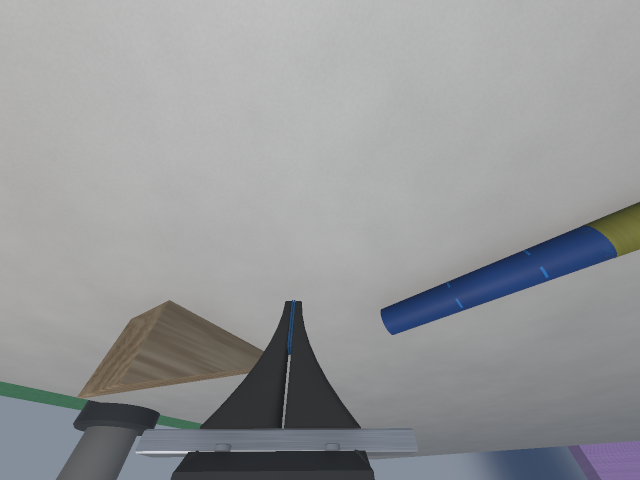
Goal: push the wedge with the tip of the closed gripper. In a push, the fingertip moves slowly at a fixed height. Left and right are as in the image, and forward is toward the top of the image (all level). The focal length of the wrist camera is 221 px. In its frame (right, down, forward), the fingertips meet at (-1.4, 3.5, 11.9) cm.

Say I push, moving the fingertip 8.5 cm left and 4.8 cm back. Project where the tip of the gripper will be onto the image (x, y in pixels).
(173, 345)

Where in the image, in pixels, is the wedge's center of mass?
(190, 356)

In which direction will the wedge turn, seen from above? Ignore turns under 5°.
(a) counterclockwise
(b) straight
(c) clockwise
a
